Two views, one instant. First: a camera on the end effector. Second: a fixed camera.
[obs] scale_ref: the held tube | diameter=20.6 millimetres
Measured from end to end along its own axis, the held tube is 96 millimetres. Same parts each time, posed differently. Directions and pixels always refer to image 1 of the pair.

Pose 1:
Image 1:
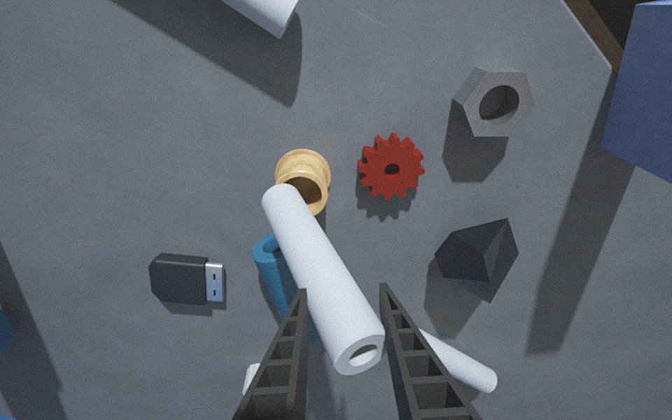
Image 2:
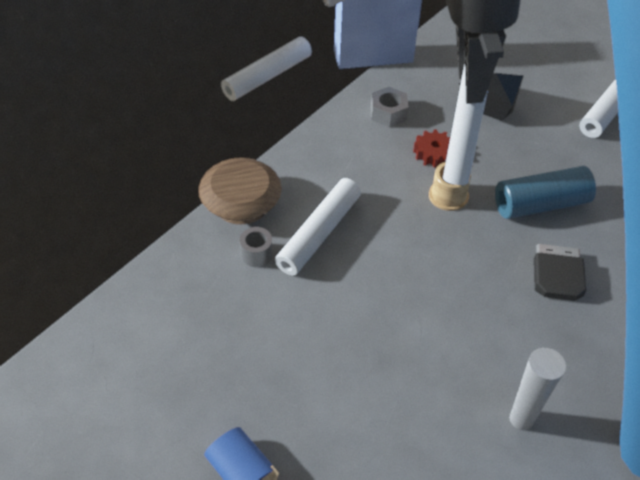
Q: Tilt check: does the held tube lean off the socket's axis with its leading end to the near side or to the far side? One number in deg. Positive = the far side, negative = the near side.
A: 0

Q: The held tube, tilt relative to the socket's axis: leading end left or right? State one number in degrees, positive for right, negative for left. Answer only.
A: -22

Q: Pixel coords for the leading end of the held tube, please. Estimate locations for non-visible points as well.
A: [280, 201]

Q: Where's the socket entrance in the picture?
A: [300, 196]

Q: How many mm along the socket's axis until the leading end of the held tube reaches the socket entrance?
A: 4 mm

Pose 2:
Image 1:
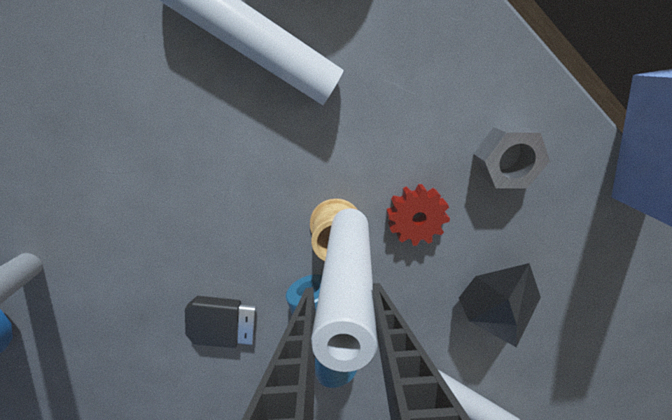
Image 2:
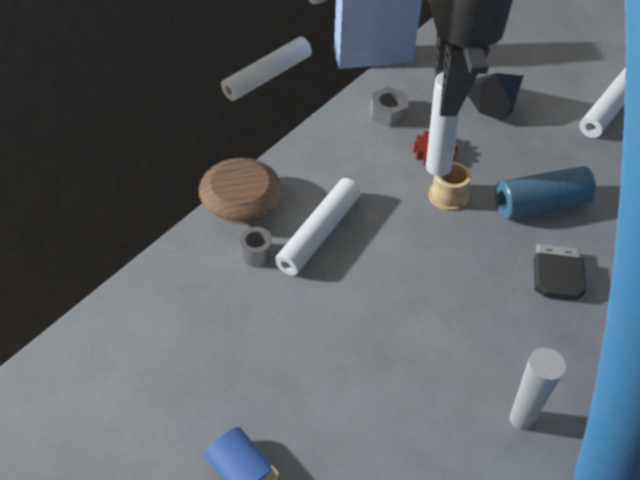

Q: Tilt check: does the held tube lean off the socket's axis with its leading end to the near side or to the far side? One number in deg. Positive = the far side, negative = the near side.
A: 4

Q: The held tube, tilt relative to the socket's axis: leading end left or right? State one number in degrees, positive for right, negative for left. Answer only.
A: 4

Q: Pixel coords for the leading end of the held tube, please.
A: [349, 225]

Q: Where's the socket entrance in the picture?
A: [336, 242]

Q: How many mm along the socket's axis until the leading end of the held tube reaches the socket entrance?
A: 1 mm

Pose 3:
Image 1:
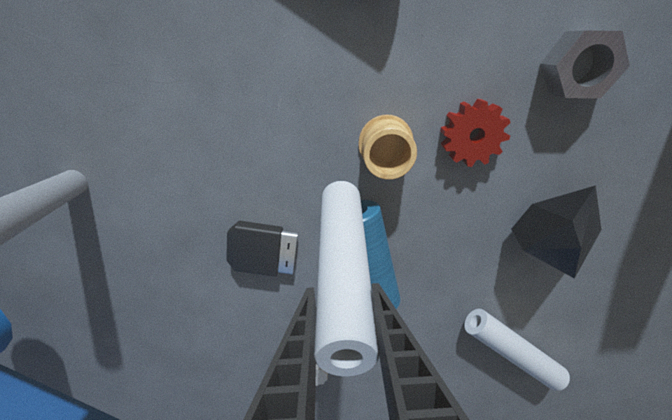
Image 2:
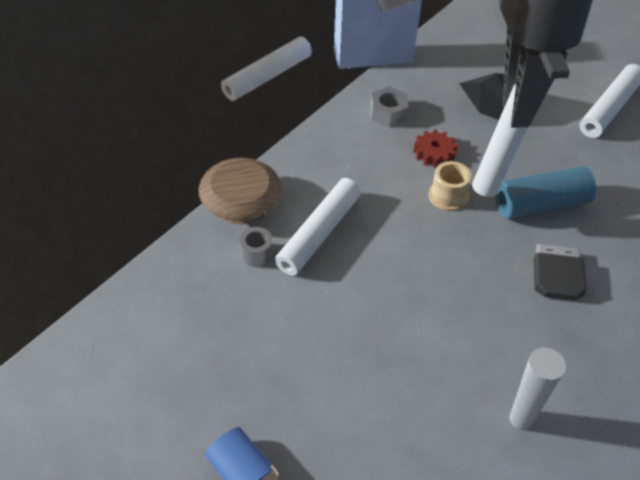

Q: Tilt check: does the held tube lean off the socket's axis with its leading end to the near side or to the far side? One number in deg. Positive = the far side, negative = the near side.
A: -8

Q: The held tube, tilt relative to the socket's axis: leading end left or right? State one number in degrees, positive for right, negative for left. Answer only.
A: -1

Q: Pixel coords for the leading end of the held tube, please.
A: [340, 197]

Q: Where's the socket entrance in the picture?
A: [390, 154]

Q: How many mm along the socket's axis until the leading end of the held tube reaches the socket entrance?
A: 13 mm

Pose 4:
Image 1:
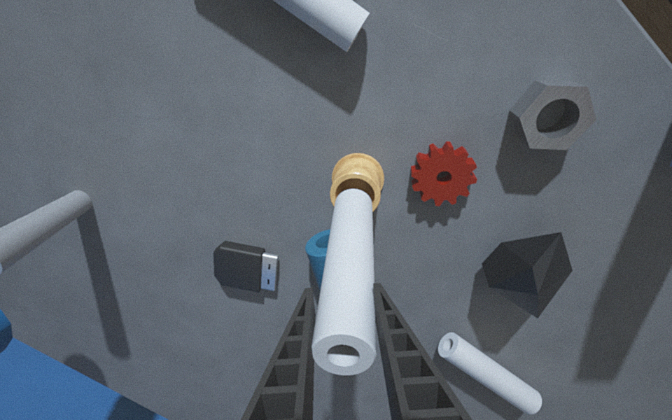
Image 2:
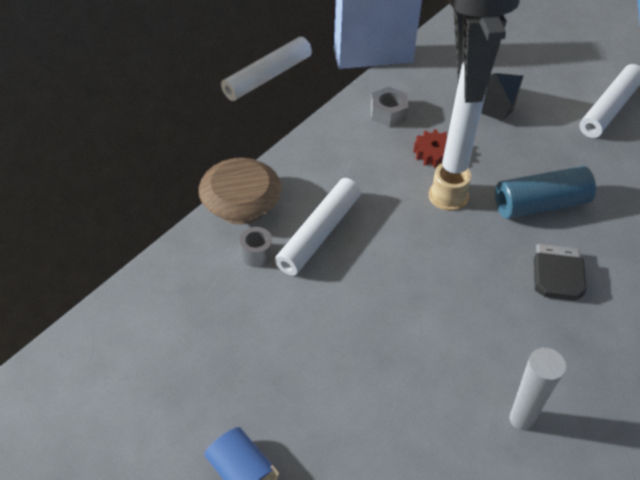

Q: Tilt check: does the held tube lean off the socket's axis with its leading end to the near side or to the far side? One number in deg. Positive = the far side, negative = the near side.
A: -1

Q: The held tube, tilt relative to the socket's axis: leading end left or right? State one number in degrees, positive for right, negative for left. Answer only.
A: -3

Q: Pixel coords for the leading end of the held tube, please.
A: [353, 205]

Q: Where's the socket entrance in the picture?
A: [354, 196]

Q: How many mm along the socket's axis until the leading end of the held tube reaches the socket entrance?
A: 11 mm
